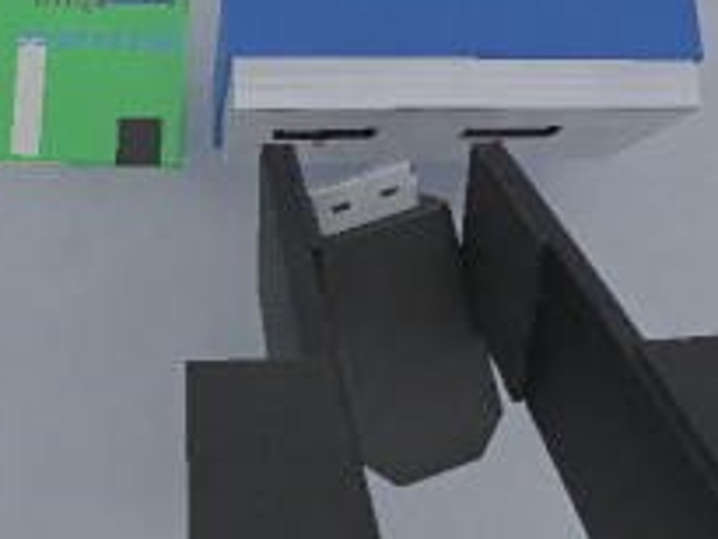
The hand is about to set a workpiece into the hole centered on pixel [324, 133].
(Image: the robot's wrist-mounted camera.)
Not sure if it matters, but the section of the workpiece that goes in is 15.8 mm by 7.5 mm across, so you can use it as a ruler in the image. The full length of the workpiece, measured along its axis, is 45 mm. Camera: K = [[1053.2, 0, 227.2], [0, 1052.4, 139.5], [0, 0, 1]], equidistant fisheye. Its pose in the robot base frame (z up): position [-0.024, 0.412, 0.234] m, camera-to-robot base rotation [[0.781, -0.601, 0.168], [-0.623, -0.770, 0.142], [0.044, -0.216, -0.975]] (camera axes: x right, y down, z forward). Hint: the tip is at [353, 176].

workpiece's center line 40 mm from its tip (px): [427, 434]
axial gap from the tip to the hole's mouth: 10.1 mm
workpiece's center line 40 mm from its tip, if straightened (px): [362, 466]
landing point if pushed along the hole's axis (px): [350, 106]

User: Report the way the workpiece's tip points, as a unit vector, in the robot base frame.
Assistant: [0.33, 0.91, 0.26]

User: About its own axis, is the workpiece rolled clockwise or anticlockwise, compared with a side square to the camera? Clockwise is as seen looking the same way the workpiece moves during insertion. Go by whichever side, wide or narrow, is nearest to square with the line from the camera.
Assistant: clockwise

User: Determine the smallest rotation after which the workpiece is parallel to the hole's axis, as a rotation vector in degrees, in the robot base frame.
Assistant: [-12, 9, -17]

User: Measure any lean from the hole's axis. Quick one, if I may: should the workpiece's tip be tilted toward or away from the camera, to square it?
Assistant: Away

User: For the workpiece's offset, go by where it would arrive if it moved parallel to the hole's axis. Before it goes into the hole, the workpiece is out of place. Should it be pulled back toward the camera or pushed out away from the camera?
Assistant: Pushed out

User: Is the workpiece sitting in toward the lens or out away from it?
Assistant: in

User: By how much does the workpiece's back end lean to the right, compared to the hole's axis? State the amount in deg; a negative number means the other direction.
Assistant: 14

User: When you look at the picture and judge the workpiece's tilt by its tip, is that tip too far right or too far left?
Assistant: The tip is too far left.
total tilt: 23°
